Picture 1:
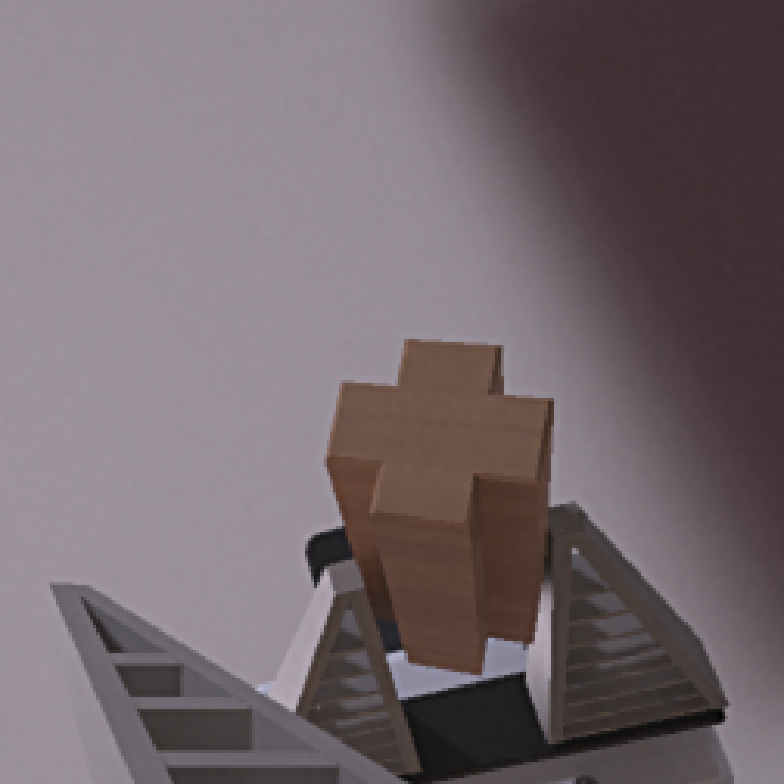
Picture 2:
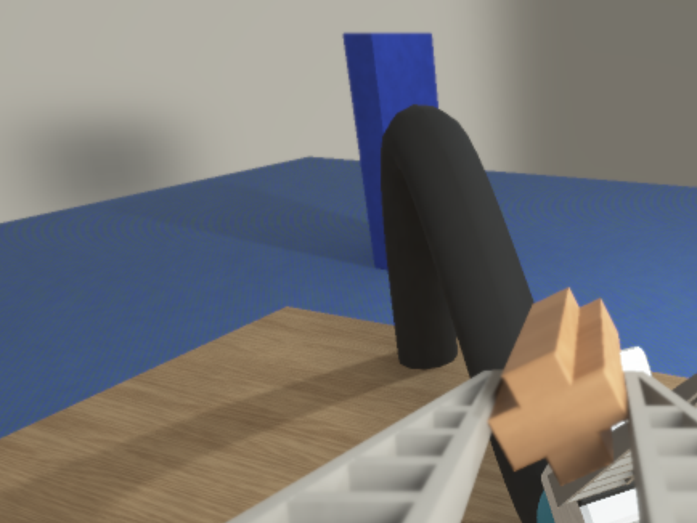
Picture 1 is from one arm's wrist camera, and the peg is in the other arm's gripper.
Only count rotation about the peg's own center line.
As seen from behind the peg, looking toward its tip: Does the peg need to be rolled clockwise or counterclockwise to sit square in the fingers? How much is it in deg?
26° clockwise
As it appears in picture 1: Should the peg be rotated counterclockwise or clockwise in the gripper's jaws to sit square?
Counterclockwise
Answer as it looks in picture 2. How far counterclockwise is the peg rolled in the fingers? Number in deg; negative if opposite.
26
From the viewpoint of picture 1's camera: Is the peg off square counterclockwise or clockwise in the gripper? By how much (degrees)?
26° clockwise
